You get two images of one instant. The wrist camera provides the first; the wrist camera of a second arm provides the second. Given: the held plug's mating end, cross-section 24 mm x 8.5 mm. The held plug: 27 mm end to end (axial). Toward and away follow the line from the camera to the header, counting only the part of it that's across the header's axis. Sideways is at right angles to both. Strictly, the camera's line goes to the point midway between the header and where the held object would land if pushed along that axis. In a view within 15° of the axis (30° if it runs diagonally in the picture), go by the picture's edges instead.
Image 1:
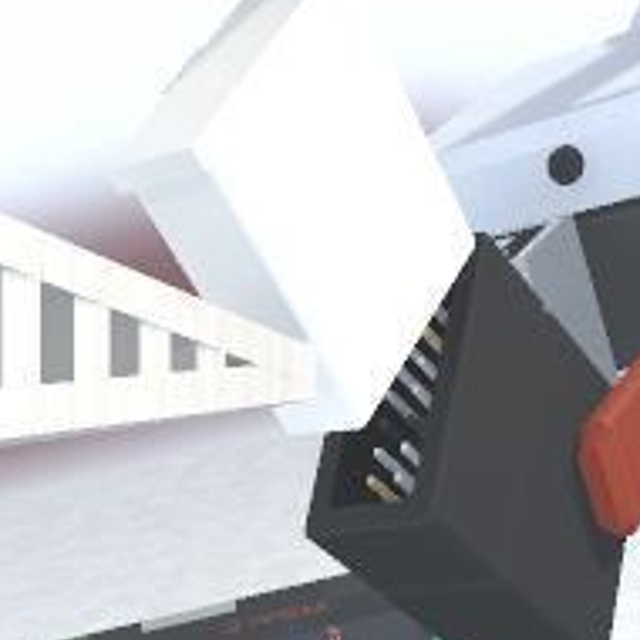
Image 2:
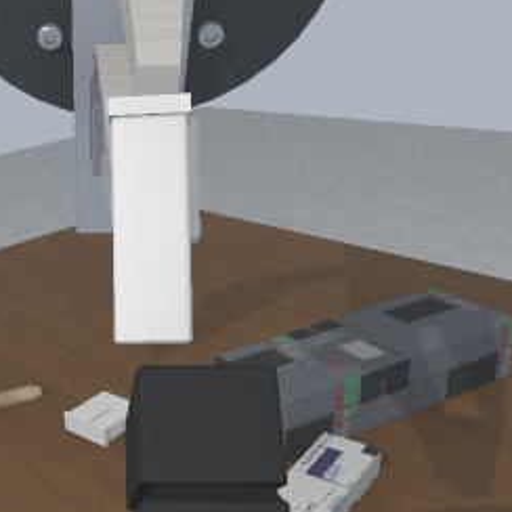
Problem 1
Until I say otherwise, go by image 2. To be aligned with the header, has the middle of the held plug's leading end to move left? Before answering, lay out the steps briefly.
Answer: Leading end at [154, 340], header at [189, 397]
Gap along the axis ≈ 7.4 mm
Pushed straight in, it lands at [156, 399]
Its miss has a component of 33.3 px left
Scale that way ≈ 8.39 px/mm
Offset = 33.3 / 8.39 = 4.0 mm
So: No
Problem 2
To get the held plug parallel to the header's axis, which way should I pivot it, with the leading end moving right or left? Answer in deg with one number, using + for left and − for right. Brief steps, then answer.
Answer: Leading end at [154, 340]
20 mm back along its center line: [151, 180]
If it were straight, that would be at [149, 197]
The difference has a component of 3.8 px right
At about 7.78 px/mm, that's 3.8 / 7.78 = 0.5 mm
Its back end leans asin(0.5 / 20) = 1° that way, so its leading end points left
So: -1
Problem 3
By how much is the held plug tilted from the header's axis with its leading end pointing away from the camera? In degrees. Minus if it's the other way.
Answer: 19
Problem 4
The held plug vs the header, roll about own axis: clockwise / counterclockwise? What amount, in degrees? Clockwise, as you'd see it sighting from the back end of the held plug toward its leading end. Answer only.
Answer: 5 degrees clockwise
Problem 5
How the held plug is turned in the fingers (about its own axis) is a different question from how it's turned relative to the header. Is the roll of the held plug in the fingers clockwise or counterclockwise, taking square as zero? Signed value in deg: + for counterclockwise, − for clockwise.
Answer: -6
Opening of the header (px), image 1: [393, 383]
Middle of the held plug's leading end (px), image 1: [384, 338]
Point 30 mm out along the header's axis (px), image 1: [188, 183]
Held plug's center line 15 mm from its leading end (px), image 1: [303, 191]
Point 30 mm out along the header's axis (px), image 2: [178, 177]
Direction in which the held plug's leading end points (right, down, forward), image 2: [0.01, 1.00, -0.04]
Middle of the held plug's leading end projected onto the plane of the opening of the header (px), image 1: [428, 382]
